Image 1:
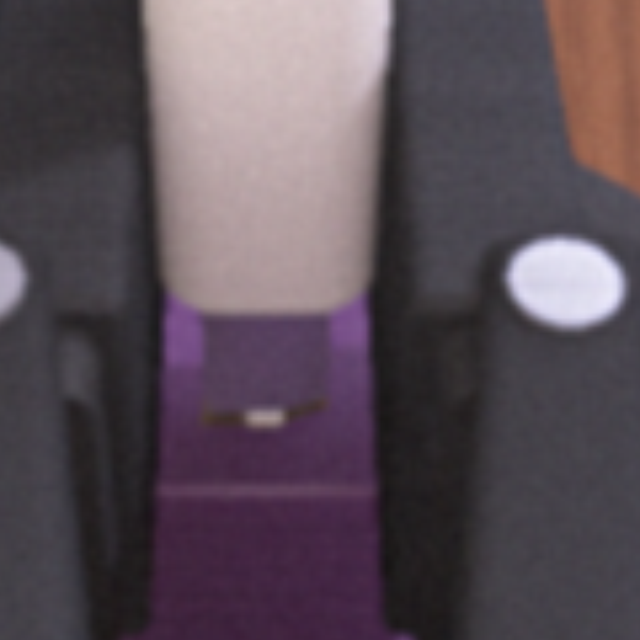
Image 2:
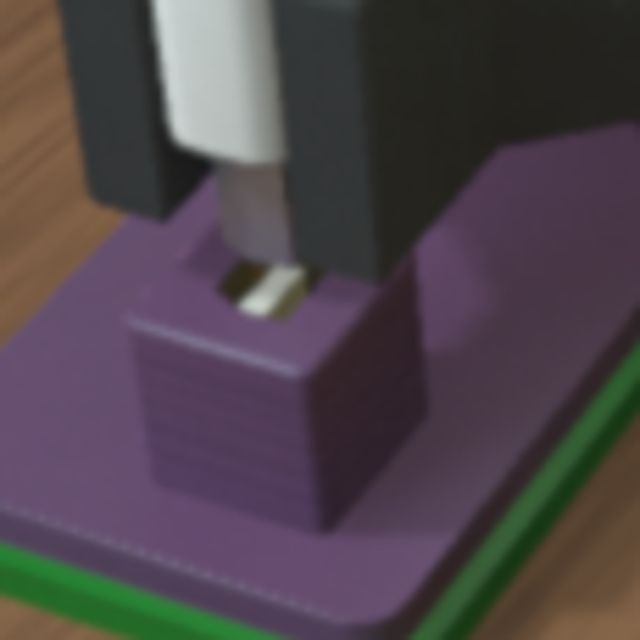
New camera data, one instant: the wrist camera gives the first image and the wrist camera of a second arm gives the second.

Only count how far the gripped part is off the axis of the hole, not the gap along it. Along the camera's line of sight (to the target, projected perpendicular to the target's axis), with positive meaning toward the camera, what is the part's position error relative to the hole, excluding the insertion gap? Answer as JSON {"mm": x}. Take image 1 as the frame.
{"mm": 2}

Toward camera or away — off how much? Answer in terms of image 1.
2 mm toward the camera.

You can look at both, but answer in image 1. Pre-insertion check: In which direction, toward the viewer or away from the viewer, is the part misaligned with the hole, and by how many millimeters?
Toward the viewer, 2 mm
